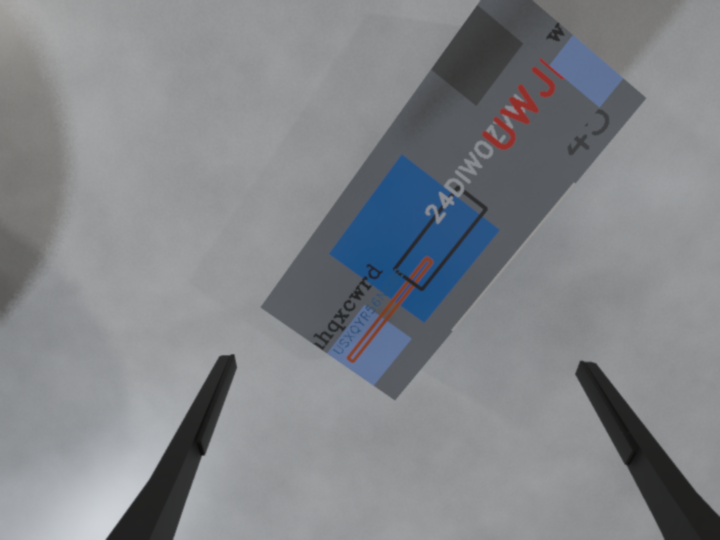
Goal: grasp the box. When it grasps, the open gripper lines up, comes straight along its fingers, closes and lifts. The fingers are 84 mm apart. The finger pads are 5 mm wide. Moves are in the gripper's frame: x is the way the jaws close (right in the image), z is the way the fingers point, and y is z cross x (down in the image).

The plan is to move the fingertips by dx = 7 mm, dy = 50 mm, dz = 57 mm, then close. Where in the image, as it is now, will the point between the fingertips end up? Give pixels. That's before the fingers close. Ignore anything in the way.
(405, 354)

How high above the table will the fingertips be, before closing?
28 mm

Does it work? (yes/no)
no

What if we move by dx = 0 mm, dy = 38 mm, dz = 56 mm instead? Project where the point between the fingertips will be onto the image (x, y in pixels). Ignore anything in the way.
(389, 333)
